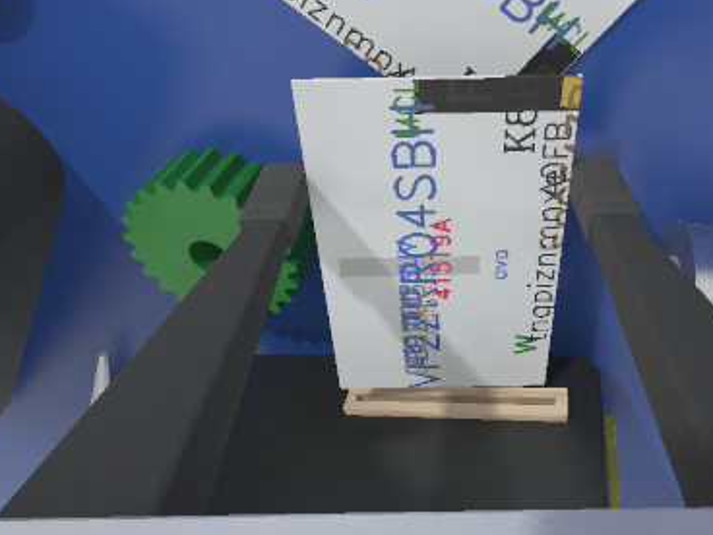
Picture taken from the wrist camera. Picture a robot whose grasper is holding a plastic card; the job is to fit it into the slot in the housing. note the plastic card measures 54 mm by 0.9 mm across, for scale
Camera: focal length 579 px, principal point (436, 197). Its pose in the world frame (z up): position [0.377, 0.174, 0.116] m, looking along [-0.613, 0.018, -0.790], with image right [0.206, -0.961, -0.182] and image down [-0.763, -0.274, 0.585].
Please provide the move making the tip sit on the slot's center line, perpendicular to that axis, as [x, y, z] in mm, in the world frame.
[0.5, -1.1, 0.1]
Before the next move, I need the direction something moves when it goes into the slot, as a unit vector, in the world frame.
[-0.91, -0.42, 0.00]
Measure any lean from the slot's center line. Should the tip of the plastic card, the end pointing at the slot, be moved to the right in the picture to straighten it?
Yes
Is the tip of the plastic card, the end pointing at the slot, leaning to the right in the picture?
No
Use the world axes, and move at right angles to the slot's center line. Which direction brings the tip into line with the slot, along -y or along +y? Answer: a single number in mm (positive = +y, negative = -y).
-1.1
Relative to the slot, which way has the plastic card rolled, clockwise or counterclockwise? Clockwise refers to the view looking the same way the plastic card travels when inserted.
Counterclockwise
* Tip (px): (442, 385)
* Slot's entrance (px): (451, 399)
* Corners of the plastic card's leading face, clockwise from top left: (346, 386), (538, 382), (539, 385), (345, 388)
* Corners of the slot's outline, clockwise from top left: (358, 393), (555, 397), (555, 405), (355, 400)
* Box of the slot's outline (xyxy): [355, 393, 555, 405]
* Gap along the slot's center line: 5.6 mm
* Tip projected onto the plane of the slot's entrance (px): (446, 398)
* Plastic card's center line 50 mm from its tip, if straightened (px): (393, 241)
